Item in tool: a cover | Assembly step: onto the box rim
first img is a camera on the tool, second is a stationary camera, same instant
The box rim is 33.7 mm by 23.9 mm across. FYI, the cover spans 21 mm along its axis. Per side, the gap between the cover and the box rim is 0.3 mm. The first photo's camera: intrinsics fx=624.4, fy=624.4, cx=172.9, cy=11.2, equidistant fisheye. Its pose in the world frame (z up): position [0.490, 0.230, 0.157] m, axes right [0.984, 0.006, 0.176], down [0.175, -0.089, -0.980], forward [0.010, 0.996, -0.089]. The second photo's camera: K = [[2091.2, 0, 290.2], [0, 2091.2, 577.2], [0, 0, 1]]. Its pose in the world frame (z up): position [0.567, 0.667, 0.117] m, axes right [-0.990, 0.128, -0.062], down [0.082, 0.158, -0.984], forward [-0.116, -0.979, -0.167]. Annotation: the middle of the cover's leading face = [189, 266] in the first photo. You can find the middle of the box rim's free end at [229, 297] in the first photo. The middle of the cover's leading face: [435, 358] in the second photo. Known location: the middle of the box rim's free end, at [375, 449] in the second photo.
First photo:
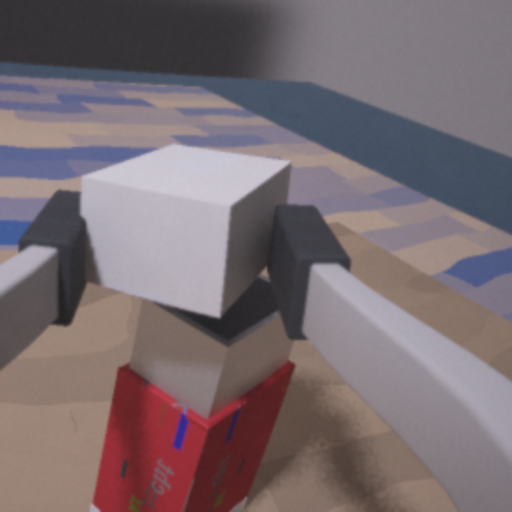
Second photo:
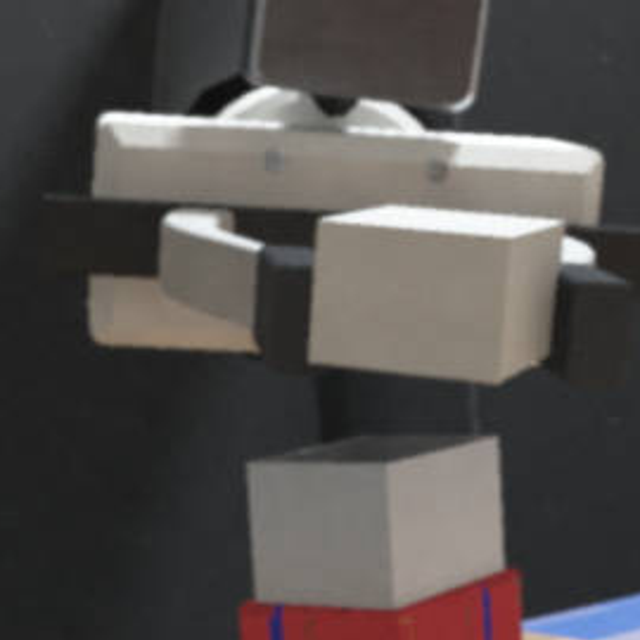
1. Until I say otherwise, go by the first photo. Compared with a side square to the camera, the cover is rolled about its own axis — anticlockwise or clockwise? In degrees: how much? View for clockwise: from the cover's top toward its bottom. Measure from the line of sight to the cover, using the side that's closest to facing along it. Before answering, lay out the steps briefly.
Across its bottom, its midline runs from [128, 251] to [255, 280]
Square to the camera, that would run from [120, 260] to [258, 269]
So it's rolled about 23° clockwise
So: Clockwise, 23°

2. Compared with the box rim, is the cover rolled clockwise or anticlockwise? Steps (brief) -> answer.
Across its bottom, its midline runs from [128, 251] to [255, 280]
Matched to the box rim, that would run from [138, 246] to [247, 286]
So it's rolled about 15° anticlockwise
So: Anticlockwise

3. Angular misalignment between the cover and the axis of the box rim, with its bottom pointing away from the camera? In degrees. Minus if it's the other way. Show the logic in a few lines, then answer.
If it were straight, the cover would be seen about 62° from end-on
It's seen about 67° from end-on
Its top leans 67 - 62 = 5° further from the camera, so its bottom points nearer to the camera
So: -5

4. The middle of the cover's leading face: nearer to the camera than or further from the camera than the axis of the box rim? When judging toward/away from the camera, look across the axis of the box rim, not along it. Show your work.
The first photo: bottom at [189, 266], box rim at [229, 297]
The second photo: bottom at [435, 358], box rim at [375, 449]
Let g be the gap along the axis, d the offset away from the first photo's camera, and s the offset to the right in the first photo
s ≈ -10.2 mm
In the first photo it looks 4.6 mm out along the axis: 0.87 g + 0.5 d + 0.02 s = 4.6
In the second photo it looks 13.6 mm out along the axis: 0.99 g - 0.11 d = 13.6
Solving: g = 12.4 mm, d = -12.0 mm
So: Nearer

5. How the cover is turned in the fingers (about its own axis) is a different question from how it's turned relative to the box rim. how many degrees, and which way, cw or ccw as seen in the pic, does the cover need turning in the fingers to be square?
24° ccw

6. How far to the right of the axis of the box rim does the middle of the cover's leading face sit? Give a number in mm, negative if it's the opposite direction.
-10.2

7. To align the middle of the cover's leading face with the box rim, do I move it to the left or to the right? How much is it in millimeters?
Right, 10.2 mm

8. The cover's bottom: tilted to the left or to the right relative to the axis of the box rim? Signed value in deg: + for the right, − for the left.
7

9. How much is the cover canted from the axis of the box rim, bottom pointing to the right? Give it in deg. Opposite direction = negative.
7

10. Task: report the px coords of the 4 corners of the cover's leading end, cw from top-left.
[78, 280], [167, 227], [282, 250], [219, 319]

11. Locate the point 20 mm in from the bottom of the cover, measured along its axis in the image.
[196, 175]

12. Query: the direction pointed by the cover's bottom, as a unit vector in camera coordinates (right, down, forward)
[-0.06, 1.00, -0.01]

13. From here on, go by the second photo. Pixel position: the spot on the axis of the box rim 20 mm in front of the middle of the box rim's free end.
[367, 316]

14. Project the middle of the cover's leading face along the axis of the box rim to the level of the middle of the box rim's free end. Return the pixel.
[439, 437]

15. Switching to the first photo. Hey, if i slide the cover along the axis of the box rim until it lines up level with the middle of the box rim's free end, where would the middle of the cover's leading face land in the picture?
[178, 314]
